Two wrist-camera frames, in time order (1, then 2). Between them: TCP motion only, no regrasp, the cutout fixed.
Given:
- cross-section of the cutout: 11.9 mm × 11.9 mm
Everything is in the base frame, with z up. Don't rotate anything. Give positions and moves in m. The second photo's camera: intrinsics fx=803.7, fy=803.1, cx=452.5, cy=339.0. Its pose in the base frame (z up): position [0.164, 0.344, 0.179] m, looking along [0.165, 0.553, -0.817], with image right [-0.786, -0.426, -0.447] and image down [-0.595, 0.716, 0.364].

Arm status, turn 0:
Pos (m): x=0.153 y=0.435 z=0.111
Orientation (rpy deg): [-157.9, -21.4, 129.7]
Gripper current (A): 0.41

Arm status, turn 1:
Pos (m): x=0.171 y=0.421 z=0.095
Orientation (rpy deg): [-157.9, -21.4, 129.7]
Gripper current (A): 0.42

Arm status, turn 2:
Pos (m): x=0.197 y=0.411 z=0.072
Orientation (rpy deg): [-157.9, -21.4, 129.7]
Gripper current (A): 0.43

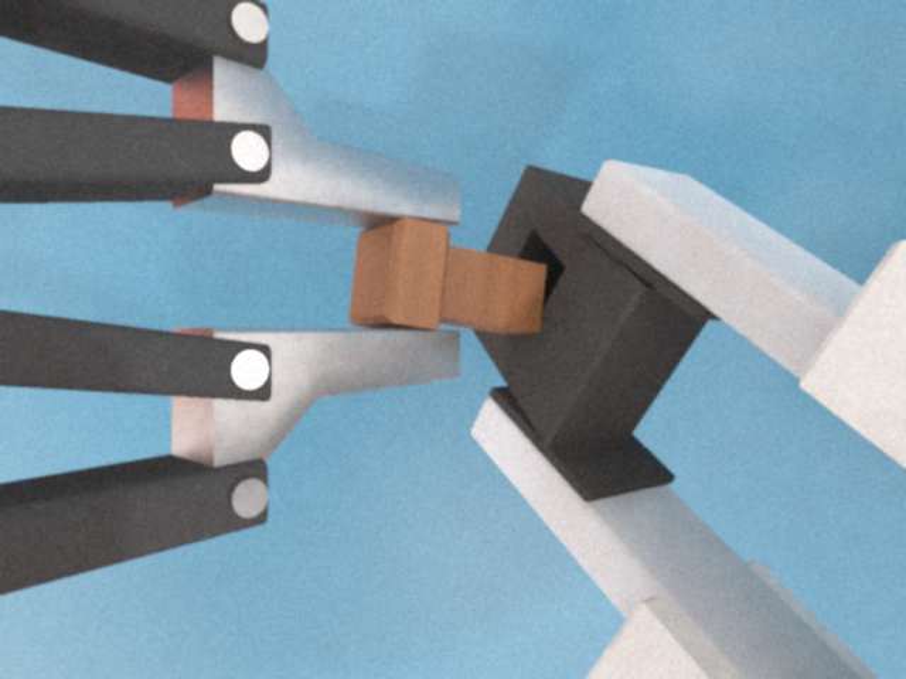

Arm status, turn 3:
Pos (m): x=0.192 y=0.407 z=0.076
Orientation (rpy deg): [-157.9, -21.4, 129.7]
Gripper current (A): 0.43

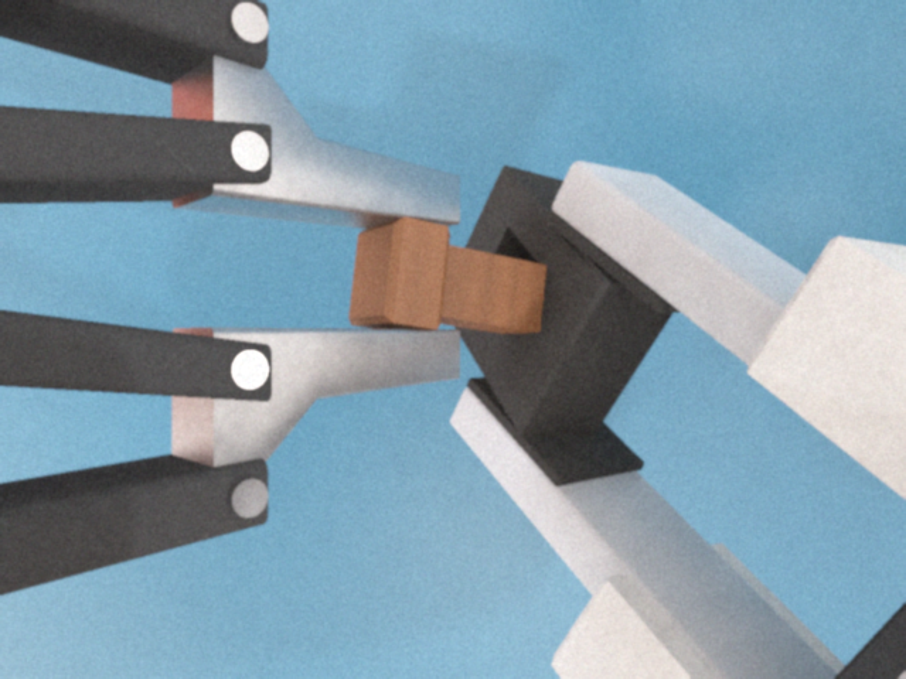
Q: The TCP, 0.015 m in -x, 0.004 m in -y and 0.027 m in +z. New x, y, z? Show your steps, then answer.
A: Now at x=0.192 y=0.407 z=0.076
Move by x=-0.015 y=-0.004 z=0.027
x: 0.192 - 0.015 = 0.177
y: 0.407 - 0.004 = 0.403
z: 0.076 + 0.027 = 0.103
Answer: x=0.177 y=0.403 z=0.103
